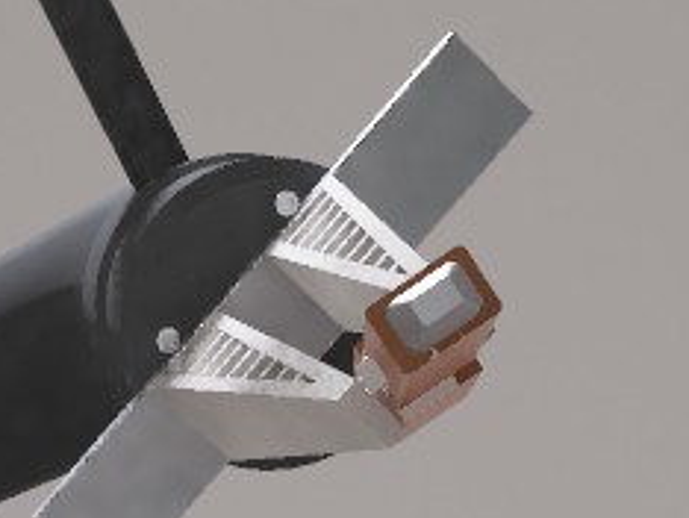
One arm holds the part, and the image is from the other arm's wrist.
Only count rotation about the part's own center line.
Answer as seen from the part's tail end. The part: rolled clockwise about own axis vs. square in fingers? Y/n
no

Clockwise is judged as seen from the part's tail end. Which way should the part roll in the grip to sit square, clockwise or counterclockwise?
clockwise

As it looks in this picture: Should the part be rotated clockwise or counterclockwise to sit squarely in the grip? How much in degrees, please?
counterclockwise, 14°
